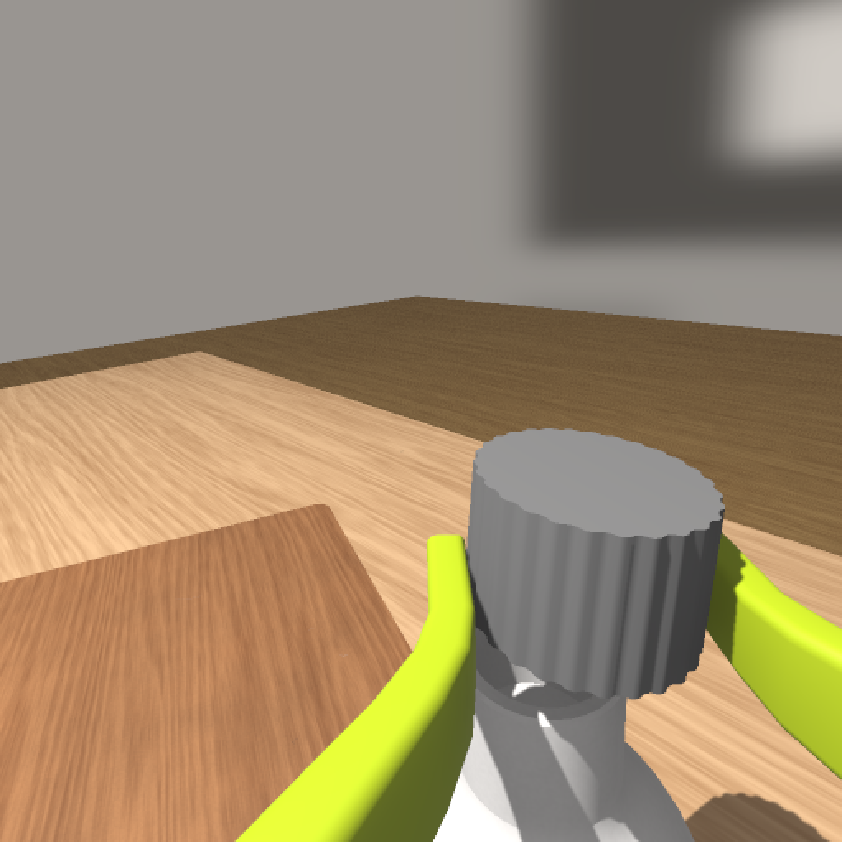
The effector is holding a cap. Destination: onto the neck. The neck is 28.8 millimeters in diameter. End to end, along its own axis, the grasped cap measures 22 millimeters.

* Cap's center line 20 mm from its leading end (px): (590, 482)
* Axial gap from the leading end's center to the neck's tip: 12 mm
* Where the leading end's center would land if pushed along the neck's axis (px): (575, 670)
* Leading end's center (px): (576, 601)
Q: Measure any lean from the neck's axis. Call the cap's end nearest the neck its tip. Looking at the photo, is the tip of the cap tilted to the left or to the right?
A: To the left.
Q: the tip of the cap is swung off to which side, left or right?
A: left
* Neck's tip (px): (538, 645)
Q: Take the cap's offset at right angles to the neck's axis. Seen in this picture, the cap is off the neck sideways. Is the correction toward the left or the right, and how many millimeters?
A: Toward the left, 6 mm
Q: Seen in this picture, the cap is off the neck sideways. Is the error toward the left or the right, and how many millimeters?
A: Toward the right, 6 mm
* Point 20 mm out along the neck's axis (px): (538, 539)
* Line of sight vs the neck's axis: 49°
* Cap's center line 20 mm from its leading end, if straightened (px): (579, 483)
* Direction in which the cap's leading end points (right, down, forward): [-0.06, 0.99, 0.16]
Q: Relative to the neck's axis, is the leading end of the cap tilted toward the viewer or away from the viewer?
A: Toward
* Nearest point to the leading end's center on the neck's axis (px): (538, 580)
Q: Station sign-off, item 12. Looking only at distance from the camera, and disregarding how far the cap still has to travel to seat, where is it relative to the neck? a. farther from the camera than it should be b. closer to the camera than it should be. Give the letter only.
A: b
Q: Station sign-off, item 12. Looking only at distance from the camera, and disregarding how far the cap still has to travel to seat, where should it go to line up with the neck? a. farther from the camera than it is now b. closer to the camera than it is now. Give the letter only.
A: a
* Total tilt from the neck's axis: 5°
